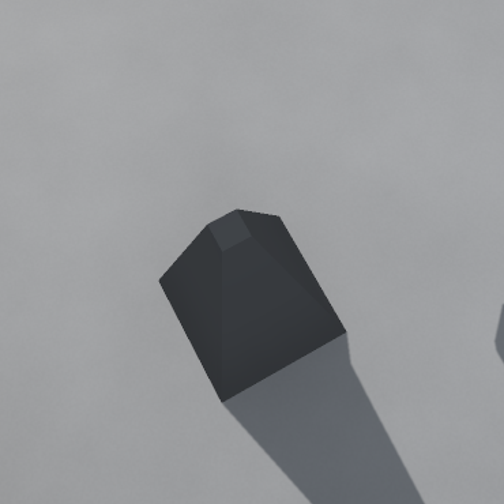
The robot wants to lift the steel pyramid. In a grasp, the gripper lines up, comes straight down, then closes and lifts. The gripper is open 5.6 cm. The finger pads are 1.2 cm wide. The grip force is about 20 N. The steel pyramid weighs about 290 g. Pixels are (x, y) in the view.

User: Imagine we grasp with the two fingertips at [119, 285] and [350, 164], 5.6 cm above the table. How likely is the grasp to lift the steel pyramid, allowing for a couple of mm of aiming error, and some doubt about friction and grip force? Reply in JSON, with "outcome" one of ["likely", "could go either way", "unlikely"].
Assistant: {"outcome": "likely"}
